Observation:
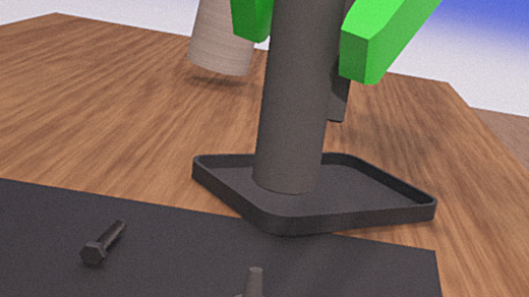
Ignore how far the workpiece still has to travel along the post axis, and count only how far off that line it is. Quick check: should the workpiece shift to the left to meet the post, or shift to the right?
It should shift to the left.
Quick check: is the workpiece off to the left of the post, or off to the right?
It's off to the right.
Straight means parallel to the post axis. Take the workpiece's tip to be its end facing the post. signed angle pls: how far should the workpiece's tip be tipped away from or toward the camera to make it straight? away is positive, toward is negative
-5°
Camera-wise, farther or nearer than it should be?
Nearer
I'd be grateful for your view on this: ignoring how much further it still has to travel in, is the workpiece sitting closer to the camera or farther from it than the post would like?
closer
